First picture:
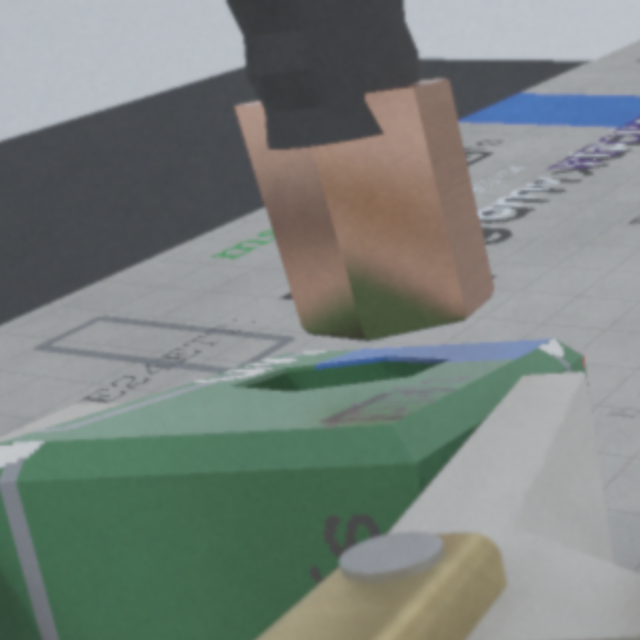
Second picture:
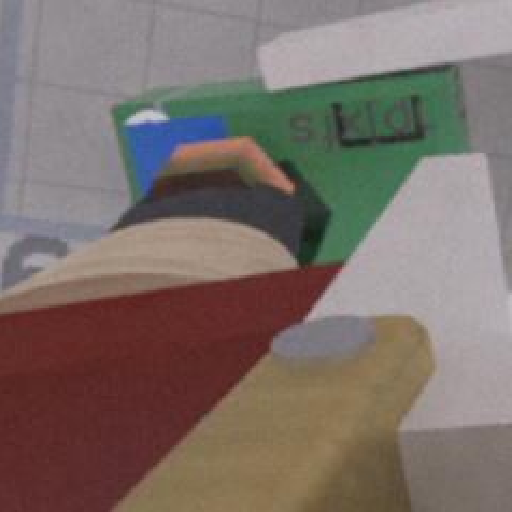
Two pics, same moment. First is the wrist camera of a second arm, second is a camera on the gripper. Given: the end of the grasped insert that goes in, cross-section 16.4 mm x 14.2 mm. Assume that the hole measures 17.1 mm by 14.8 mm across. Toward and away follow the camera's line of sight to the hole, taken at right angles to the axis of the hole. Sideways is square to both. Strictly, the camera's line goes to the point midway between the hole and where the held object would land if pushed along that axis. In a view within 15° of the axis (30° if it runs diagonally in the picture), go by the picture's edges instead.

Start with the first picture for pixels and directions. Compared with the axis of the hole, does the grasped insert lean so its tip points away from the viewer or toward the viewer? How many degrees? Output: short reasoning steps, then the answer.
If it were straight, the grasped insert would be seen about 85° from end-on
It's seen about 77° from end-on
Its tail end leans 85 - 77 = 8° toward the viewer, so its tip points away from the viewer
Answer: 8° away
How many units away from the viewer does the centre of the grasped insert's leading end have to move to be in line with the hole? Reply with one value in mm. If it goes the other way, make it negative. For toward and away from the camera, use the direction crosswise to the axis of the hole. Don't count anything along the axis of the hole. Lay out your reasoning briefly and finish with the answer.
The first picture: tip at x=403, y=315, hole at x=344, y=372
The second picture: tip at x=227, y=194, hole at x=265, y=220
Let g be the gap along the axis, d the offset away from the first picture's camera, and s the offset to the right in the first picture
s ≈ 5.6 mm
In the first picture it looks 4.3 mm out along the axis: 0.99 g + 0.13 d = 4.3
In the second picture it looks 0.8 mm out along the axis: 0.35 g + 0.91 d - 0.21 s = 0.8
Solving: g = 4.3 mm, d = 0.5 mm
Answer: -0.5
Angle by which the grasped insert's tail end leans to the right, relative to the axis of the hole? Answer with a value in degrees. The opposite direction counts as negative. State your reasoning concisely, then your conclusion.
Tip at x=403, y=315
20 mm back along its center line: x=340, y=70
If it were straight, that would be at x=363, y=70
The difference has a component of 23.8 px to the left
At about 13.22 px/mm, that's 23.8 / 13.22 = 1.8 mm
Its tail end leans asin(1.8 / 20) = 5° that way, so its tip points to the right
Answer: -5
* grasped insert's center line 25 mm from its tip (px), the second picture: x=198, y=251
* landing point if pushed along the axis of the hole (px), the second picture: x=236, y=187
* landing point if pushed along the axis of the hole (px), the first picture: x=411, y=364
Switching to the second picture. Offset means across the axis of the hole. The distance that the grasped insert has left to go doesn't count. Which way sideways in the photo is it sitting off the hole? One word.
left
